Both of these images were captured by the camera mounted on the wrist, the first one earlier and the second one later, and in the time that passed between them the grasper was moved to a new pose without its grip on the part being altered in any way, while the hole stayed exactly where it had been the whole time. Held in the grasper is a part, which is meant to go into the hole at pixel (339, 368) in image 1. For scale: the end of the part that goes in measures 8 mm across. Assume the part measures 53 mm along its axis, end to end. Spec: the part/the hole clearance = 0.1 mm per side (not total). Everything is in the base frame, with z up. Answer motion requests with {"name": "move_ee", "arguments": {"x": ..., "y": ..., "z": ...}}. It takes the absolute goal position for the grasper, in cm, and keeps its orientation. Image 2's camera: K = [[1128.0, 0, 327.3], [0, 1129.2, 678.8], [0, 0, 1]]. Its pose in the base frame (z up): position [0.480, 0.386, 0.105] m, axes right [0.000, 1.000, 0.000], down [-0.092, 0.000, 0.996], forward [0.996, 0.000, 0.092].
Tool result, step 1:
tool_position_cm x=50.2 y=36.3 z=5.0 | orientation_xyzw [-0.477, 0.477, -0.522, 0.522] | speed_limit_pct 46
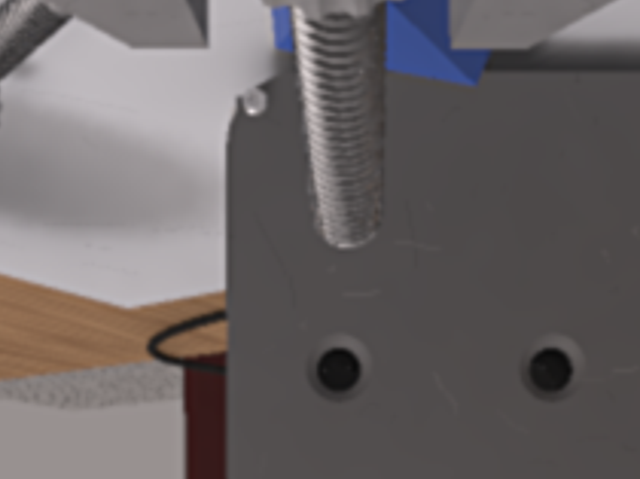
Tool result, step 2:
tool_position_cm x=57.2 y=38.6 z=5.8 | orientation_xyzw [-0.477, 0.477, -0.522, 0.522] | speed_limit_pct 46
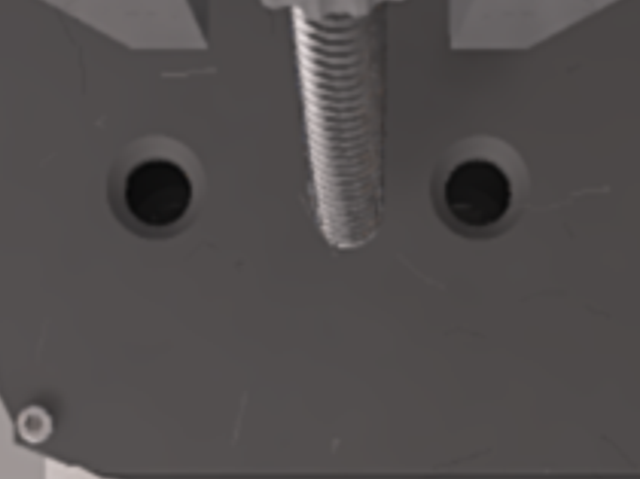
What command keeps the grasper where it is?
{"name": "move_ee", "arguments": {"x": 57.2, "y": 38.6, "z": 5.8}}
